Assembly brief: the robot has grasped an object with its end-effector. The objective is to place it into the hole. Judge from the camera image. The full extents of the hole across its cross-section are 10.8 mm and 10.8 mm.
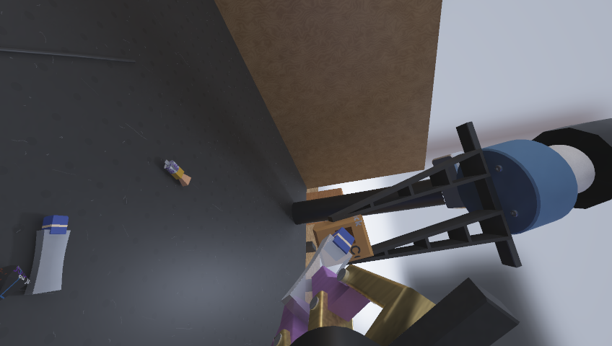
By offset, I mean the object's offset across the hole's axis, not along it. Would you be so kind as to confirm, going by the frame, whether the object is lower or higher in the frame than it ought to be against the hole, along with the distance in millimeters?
Higher, 4.2 mm

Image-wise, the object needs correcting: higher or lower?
Lower

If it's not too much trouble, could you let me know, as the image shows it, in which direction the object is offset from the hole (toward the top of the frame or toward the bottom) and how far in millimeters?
Toward the top of the frame, 4.2 mm

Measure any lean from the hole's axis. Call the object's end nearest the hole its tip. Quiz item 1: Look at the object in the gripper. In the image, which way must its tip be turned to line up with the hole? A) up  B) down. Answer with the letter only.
B

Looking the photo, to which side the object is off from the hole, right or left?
Left

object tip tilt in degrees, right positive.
22

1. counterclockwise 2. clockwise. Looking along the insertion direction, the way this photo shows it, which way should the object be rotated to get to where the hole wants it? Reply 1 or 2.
2
